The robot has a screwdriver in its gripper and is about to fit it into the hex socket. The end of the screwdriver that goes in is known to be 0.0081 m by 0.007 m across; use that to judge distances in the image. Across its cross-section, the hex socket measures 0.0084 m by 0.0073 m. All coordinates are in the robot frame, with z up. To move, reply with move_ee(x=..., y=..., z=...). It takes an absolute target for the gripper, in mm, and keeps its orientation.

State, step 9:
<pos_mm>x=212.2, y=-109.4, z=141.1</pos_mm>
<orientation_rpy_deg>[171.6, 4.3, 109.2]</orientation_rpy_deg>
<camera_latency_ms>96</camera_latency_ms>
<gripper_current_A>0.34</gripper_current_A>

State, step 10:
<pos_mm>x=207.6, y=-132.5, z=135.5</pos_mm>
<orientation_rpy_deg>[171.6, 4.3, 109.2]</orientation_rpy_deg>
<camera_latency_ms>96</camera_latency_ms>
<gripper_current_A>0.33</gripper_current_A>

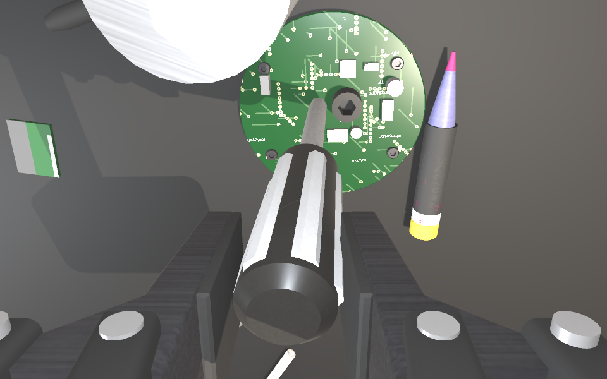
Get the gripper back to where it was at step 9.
move_ee(x=212.2, y=-109.4, z=141.1)
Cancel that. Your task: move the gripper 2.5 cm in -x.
move_ee(x=182.6, y=-132.5, z=135.5)
